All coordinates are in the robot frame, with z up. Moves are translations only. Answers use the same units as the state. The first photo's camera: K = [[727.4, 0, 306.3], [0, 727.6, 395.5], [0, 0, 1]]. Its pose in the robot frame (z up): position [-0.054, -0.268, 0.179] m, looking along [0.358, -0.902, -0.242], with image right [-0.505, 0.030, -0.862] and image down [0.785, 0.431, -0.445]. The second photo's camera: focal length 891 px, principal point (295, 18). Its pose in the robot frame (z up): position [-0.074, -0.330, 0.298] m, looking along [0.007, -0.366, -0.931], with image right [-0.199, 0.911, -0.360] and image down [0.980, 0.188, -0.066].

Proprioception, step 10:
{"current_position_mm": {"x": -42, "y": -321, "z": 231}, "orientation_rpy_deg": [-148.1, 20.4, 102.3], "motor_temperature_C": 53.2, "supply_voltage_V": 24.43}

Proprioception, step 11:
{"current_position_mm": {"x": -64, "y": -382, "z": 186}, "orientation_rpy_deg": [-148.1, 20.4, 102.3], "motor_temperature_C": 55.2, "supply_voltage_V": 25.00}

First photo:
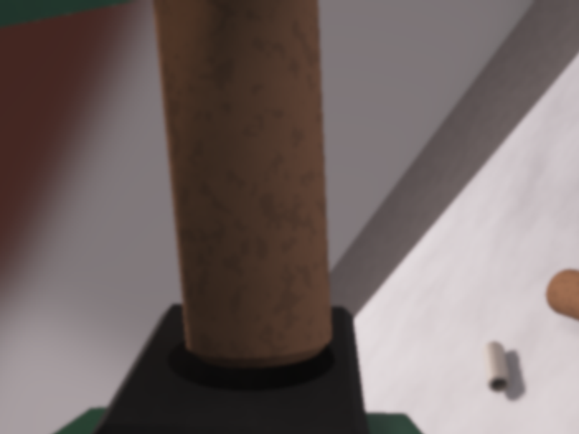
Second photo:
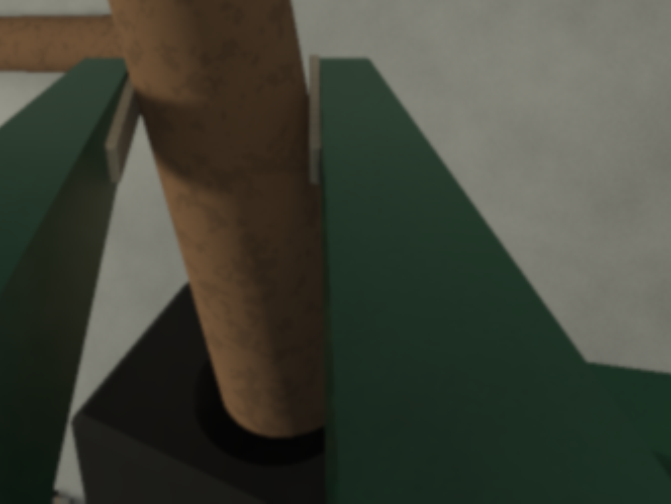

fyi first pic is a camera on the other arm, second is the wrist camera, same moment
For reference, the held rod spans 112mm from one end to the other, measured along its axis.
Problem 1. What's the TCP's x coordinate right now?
-64
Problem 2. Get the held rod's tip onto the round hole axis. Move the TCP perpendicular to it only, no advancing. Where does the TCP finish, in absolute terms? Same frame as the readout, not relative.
{"x": -63, "y": -384, "z": 187}
